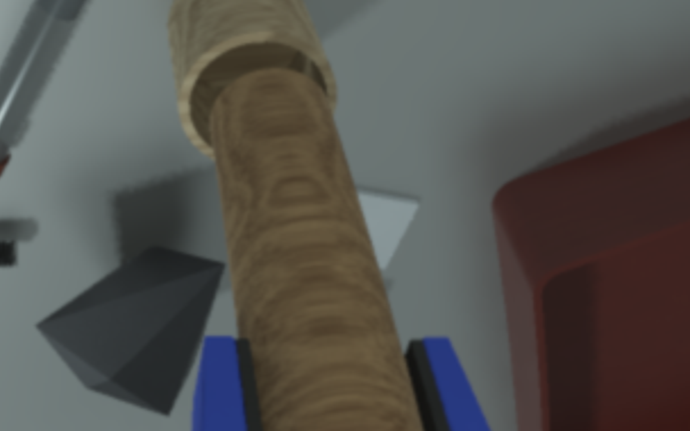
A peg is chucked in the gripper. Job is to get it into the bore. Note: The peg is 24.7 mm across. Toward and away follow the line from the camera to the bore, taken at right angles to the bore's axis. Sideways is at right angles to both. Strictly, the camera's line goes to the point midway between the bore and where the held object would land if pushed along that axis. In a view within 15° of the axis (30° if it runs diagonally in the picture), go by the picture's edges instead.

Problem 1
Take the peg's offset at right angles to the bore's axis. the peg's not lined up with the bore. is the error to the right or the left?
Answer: to the right

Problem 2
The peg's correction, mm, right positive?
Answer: -1.4 mm

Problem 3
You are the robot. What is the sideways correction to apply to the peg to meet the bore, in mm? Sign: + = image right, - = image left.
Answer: -1.4 mm

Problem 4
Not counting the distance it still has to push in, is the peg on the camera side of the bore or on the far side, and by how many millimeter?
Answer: On the far side, 0.9 mm.

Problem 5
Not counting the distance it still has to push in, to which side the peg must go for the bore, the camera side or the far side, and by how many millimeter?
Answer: To the camera side, 0.9 mm.
